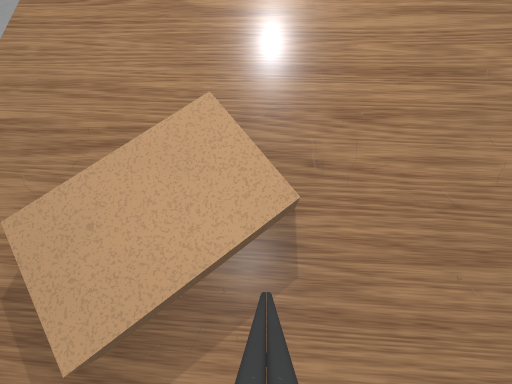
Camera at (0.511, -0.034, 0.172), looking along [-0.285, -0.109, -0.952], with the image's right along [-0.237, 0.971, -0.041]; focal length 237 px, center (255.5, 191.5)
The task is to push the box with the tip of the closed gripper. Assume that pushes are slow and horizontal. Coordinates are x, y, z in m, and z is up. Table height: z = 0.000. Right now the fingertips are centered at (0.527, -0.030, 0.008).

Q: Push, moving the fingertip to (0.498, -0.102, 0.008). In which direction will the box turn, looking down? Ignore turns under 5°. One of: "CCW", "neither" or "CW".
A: neither

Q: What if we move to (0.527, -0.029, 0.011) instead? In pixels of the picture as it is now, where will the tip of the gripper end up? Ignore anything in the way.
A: (268, 295)

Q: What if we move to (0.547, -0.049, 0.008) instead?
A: (229, 320)

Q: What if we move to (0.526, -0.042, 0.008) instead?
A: (249, 288)
